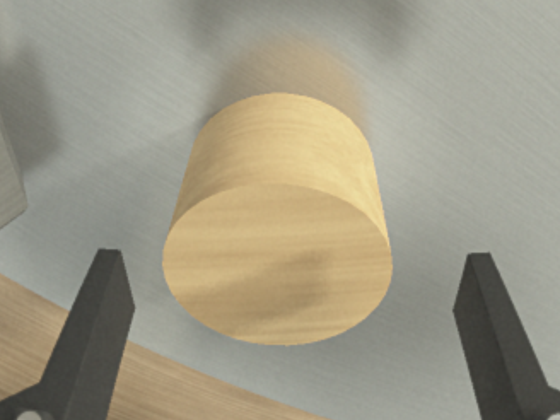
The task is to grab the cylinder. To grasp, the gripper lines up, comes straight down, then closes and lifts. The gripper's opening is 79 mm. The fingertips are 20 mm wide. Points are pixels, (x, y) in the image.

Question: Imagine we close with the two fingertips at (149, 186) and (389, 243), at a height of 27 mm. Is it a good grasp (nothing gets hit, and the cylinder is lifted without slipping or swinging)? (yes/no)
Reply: yes
